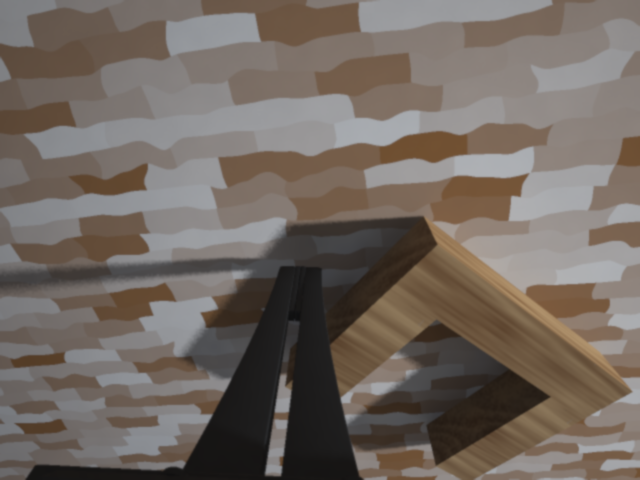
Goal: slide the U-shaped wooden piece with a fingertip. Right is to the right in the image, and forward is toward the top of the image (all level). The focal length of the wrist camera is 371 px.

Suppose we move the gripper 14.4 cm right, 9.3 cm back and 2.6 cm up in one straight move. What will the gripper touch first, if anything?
The U-shaped wooden piece

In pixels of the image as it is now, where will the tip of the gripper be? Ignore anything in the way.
(604, 470)

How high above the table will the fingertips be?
3.5 cm
